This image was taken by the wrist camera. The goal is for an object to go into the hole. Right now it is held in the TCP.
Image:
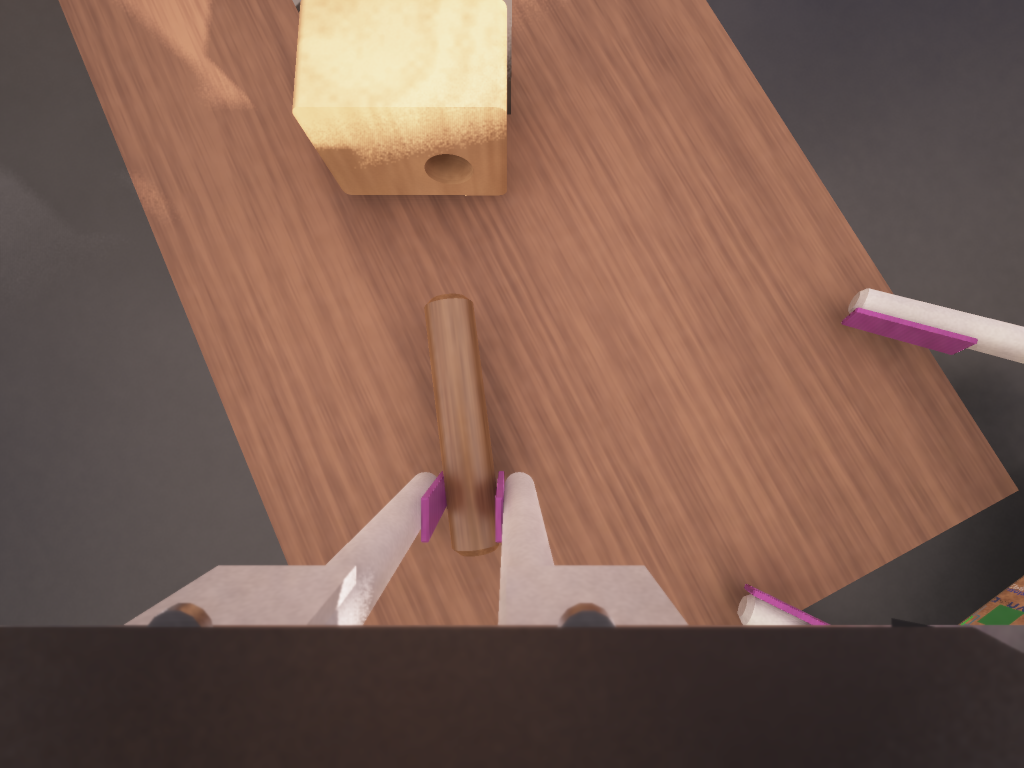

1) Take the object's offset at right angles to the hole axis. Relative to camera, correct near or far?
Far

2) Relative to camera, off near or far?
Near

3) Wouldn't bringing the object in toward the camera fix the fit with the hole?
No

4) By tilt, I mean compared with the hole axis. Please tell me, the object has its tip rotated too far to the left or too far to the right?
Too far to the left.

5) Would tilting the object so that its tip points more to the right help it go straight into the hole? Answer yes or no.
yes

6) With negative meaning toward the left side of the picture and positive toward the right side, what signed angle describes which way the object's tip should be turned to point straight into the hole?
+8°
